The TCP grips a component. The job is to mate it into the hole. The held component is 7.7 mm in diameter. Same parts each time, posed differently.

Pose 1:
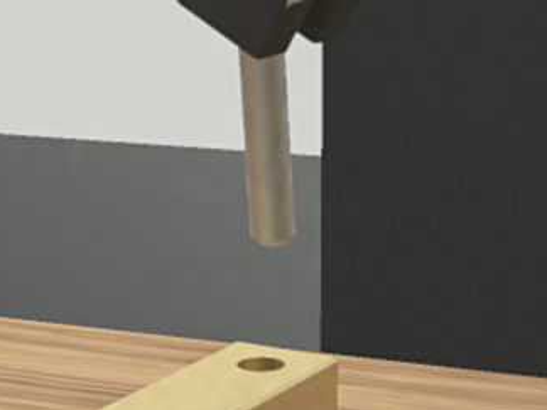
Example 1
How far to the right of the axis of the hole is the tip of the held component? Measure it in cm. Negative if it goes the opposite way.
0.22

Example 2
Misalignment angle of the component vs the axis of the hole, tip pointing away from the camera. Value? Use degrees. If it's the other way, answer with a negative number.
7

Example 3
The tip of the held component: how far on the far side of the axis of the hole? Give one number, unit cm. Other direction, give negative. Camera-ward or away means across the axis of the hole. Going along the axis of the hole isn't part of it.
0.35

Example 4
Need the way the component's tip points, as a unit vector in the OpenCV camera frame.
[0.07, 0.90, 0.42]

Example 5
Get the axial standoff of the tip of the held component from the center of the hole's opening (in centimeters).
2.11 cm

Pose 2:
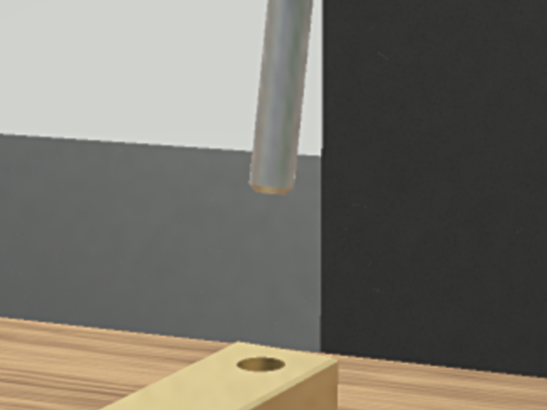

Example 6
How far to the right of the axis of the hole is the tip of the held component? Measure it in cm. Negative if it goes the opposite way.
0.18

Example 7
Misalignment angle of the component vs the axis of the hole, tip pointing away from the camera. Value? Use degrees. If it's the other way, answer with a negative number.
-10

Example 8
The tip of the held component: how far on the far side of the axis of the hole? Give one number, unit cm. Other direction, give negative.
0.36

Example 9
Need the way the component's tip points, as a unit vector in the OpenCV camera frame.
[-0.10, 0.98, 0.15]

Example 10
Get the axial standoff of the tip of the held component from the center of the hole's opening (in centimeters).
2.94 cm

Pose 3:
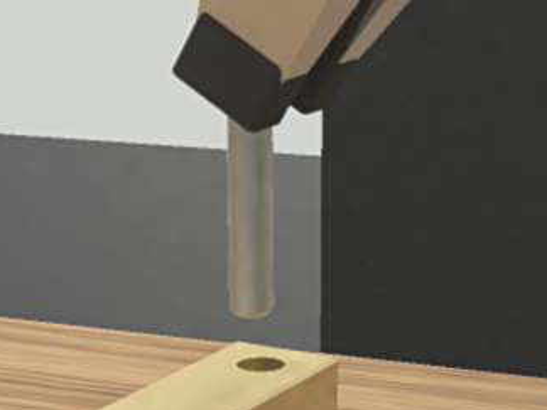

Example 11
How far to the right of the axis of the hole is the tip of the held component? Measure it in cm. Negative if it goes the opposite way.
-0.16

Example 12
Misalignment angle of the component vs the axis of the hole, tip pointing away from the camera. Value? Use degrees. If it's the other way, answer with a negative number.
0

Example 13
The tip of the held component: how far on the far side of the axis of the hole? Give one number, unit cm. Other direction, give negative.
0.09

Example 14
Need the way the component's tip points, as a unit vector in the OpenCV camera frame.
[0.02, 0.95, 0.32]

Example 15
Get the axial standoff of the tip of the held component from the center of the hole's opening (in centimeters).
0.88 cm

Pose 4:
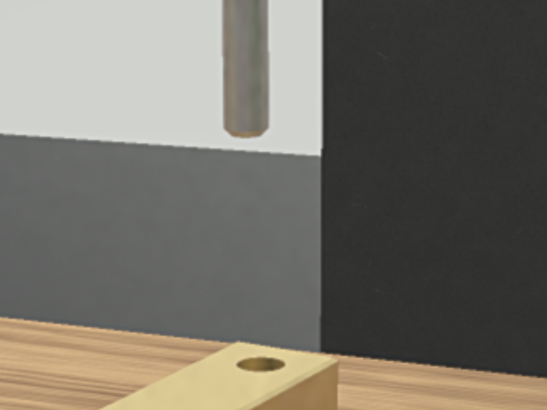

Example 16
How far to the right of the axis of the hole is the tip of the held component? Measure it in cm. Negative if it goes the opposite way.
-0.23

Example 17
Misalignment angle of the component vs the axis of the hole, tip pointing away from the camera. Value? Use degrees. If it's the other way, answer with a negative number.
-1

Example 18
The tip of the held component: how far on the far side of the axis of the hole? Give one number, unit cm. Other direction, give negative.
0.10

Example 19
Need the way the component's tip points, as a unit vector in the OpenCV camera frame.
[0.02, 0.95, 0.31]

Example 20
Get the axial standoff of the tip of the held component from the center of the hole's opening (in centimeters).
3.99 cm

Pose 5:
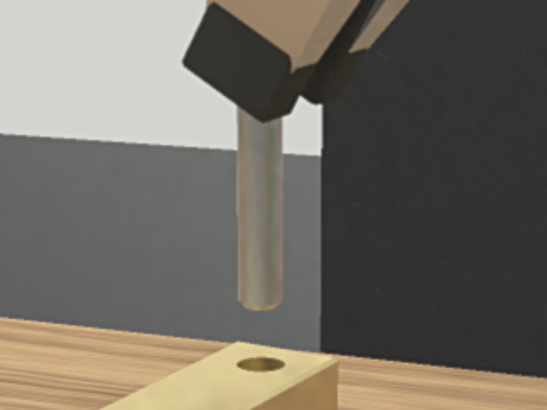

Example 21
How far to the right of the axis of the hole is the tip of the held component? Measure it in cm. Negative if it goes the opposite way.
0.00

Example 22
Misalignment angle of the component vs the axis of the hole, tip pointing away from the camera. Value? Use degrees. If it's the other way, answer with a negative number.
0

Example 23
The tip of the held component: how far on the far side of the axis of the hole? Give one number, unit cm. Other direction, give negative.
0.00

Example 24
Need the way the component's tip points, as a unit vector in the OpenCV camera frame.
[0.02, 0.95, 0.32]

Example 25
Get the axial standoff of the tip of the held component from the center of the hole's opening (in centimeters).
1.04 cm

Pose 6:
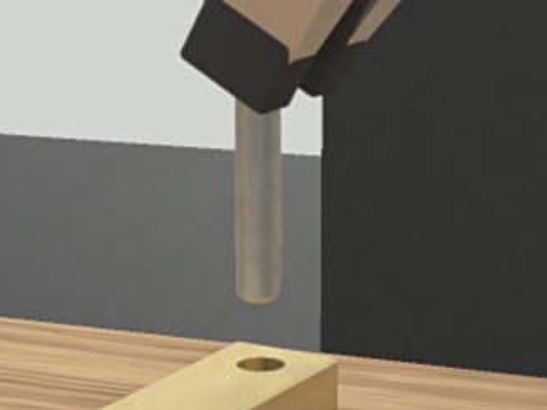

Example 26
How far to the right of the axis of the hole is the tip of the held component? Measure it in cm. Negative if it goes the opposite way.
-0.04

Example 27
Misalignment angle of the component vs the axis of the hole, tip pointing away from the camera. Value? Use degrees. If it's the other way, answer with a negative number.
0

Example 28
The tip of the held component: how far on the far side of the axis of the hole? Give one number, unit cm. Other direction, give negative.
0.02

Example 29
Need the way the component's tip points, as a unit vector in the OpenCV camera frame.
[0.01, 0.95, 0.32]

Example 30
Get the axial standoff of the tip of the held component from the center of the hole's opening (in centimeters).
1.17 cm

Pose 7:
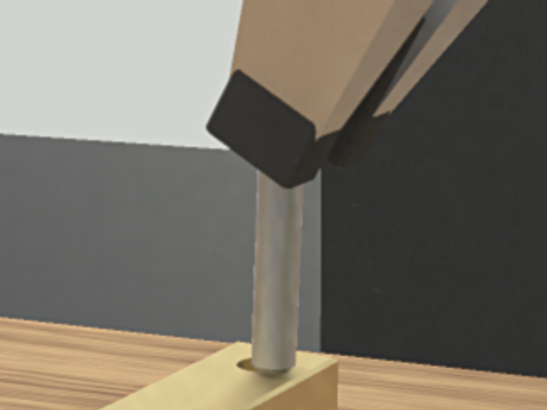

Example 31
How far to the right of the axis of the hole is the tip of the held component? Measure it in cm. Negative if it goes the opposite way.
0.21

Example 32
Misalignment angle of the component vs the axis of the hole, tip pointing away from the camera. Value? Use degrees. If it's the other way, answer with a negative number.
-3

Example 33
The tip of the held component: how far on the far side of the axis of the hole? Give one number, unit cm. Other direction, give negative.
-0.43

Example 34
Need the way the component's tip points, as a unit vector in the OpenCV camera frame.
[-0.03, 0.96, 0.28]

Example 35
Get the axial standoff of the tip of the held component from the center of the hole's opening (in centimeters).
0.03 cm

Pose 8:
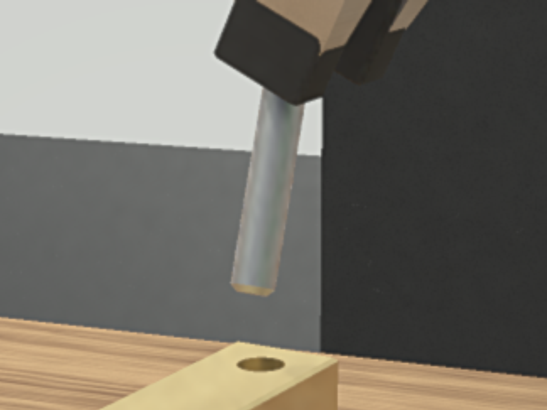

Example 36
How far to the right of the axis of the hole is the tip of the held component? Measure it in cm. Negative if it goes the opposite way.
-0.15

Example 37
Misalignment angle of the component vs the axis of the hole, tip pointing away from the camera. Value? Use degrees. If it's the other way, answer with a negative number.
-18

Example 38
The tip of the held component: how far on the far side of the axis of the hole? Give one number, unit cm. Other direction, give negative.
-0.09

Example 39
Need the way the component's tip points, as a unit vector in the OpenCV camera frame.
[-0.16, 0.99, 0.02]

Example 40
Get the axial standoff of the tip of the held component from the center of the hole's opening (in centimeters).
1.29 cm
